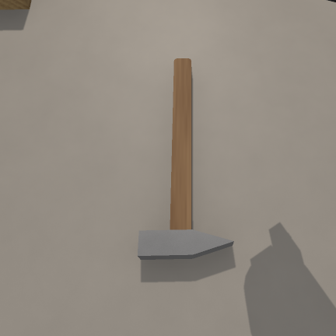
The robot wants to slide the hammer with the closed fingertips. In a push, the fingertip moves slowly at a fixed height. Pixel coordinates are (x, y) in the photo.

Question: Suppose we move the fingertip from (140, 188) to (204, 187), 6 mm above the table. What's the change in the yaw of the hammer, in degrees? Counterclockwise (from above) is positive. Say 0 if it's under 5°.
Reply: -42
